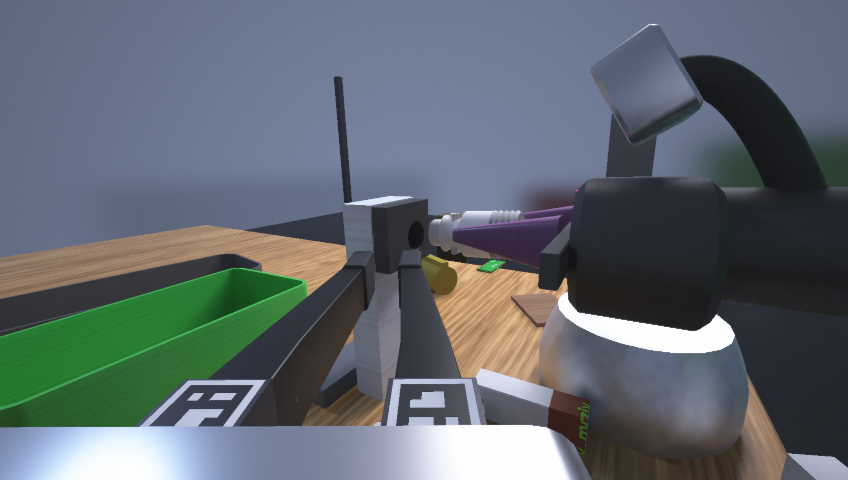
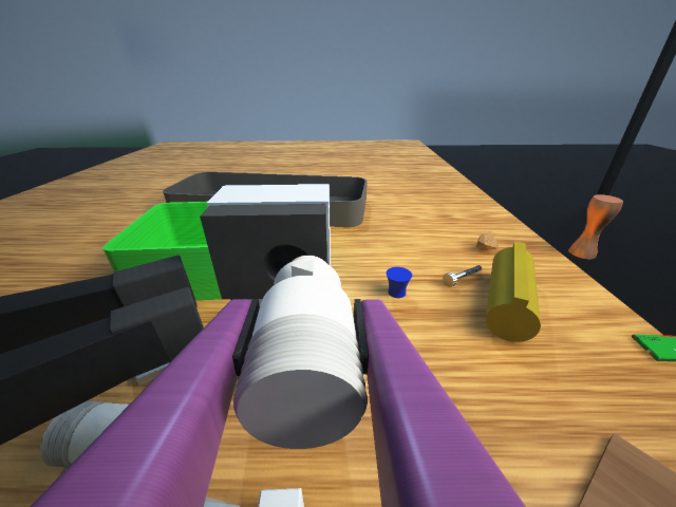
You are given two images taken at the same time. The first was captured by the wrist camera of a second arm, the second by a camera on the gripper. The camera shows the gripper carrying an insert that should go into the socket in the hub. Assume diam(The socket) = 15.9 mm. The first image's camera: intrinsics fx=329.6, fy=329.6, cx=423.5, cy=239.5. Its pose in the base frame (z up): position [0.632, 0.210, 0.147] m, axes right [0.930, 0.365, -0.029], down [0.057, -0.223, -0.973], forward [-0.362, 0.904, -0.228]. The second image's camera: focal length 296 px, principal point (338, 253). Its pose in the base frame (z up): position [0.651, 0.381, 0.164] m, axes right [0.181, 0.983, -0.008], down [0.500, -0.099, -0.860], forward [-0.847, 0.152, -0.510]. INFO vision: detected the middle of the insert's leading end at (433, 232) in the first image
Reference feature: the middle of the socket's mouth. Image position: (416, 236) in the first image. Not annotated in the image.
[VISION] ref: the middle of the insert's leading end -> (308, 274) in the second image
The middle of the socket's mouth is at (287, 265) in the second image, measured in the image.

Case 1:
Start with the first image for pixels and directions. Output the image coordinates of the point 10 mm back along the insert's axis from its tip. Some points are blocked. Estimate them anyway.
(449, 233)

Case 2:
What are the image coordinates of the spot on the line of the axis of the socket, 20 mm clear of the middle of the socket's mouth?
(447, 239)

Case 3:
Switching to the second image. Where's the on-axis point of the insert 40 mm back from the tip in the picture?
(303, 372)

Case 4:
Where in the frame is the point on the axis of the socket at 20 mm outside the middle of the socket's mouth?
(279, 301)

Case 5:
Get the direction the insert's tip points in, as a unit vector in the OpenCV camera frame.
[-0.06, -0.47, 0.88]

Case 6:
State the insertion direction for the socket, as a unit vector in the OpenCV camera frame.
[-0.02, -0.51, 0.86]

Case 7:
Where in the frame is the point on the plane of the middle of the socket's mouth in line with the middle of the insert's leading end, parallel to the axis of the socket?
(309, 262)

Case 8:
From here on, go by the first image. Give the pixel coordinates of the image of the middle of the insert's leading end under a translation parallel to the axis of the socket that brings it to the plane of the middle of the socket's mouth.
(423, 231)

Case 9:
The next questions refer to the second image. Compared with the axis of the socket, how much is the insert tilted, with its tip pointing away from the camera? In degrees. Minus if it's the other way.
3

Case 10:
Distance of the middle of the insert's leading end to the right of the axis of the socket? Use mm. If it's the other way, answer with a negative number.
7

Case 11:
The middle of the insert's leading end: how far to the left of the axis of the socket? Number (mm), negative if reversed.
-7

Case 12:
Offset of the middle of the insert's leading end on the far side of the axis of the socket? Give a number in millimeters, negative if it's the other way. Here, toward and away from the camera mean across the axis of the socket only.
-3

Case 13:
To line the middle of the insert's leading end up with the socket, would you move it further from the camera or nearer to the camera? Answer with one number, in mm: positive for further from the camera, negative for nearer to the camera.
3

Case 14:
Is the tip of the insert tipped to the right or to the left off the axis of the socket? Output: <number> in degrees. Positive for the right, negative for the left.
-2

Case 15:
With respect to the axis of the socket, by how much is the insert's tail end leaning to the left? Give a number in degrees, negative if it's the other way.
-2

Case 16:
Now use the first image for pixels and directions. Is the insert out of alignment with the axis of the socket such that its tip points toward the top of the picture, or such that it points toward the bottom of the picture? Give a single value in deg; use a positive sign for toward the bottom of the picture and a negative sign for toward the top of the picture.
3

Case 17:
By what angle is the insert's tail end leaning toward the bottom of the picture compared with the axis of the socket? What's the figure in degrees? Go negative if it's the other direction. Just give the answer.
-3
